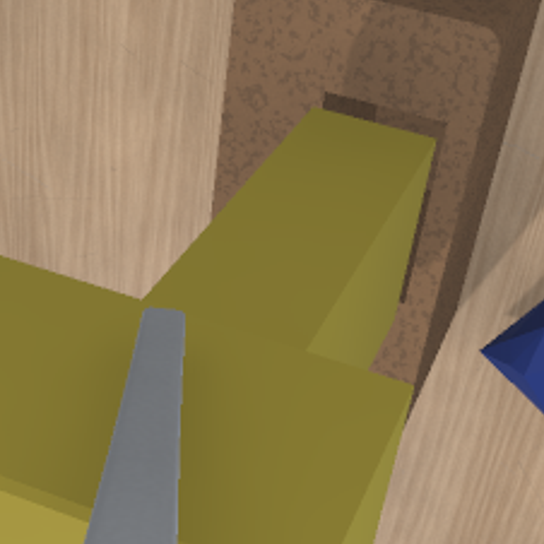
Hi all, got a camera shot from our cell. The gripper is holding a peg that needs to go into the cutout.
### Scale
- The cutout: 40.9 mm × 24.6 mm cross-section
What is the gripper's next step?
It's lined up and straight, so guide it straight in.

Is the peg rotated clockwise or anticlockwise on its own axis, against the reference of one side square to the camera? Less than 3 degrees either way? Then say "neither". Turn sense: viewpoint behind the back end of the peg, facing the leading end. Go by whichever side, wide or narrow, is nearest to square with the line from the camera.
Anticlockwise
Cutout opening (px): [366, 201]
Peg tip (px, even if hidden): [357, 215]
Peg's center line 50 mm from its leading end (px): [271, 343]
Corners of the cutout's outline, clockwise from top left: [324, 91], [447, 122], [404, 303], [295, 270]
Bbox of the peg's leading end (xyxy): [292, 111, 430, 311]
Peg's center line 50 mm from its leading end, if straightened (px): [271, 343]
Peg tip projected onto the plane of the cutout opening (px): [366, 201]
